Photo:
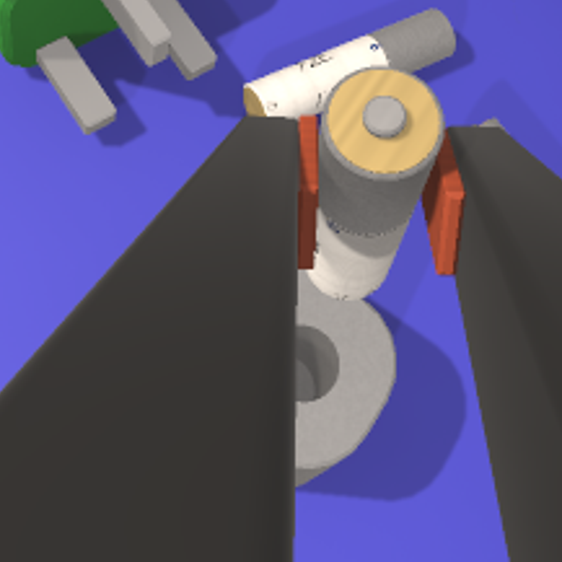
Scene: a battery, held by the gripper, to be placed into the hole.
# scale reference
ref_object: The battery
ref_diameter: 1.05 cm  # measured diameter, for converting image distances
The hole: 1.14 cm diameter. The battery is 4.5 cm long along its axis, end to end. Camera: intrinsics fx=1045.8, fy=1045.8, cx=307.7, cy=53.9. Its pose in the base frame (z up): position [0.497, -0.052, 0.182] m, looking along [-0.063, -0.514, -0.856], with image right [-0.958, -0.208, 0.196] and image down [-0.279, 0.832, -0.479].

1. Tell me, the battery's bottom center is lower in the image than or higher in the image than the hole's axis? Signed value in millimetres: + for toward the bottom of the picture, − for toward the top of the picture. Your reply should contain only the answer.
-4.3
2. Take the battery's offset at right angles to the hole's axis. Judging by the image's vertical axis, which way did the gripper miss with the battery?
Up
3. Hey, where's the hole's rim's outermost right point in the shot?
x=339, y=364
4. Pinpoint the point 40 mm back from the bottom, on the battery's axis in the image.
x=379, y=137
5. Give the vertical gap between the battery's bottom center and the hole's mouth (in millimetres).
37.0 mm
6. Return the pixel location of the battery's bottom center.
x=347, y=257
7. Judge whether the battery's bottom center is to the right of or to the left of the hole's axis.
left
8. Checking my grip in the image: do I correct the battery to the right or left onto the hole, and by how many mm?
Right, 1.7 mm
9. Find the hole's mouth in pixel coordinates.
x=302, y=363
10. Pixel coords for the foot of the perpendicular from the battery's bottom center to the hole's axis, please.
x=361, y=293
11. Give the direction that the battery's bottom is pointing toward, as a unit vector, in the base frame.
[-0.14, -0.09, -0.99]
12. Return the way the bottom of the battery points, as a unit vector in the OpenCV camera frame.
[-0.04, 0.44, 0.90]
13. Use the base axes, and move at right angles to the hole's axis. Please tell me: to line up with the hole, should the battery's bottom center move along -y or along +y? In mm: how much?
+y, 3.8 mm
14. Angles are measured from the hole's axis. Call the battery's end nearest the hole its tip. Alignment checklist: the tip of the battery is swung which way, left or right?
right
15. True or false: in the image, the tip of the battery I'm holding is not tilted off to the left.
True
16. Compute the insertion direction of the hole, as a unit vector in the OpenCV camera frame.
[-0.20, 0.48, 0.86]
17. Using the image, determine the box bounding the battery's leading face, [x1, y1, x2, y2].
[305, 217, 387, 298]
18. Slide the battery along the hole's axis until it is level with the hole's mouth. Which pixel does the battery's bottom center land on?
x=291, y=333
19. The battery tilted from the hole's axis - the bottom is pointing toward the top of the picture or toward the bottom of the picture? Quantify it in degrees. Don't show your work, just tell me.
up, 3°
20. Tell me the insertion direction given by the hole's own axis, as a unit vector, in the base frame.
[0.00, 0.00, -1.00]
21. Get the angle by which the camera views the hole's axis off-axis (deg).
17°
